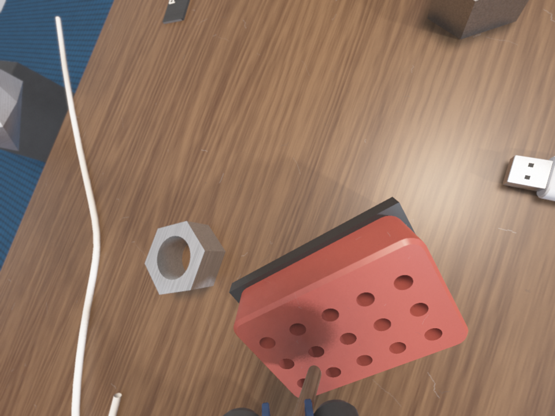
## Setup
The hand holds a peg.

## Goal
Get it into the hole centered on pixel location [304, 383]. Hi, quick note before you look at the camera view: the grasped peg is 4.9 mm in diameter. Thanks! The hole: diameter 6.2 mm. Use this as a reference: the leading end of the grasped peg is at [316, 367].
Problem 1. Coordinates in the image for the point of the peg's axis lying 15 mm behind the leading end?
[303, 410]
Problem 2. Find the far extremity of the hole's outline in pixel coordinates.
[304, 388]
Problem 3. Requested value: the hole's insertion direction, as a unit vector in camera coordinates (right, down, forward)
[0.04, -0.37, 0.93]
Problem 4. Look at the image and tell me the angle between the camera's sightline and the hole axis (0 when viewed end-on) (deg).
58°
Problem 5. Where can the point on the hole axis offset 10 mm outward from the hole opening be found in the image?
[306, 411]
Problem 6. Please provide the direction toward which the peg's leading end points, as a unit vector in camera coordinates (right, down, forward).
[0.41, -0.32, 0.86]
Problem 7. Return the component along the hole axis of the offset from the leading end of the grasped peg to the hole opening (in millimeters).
5.6 mm
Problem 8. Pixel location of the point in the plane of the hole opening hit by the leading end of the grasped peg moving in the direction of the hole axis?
[314, 353]
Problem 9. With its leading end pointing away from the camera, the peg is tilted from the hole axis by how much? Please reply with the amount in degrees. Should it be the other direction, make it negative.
4
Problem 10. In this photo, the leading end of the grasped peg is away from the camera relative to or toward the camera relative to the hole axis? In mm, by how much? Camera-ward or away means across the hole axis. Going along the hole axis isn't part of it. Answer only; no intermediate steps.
toward, 17.5 mm
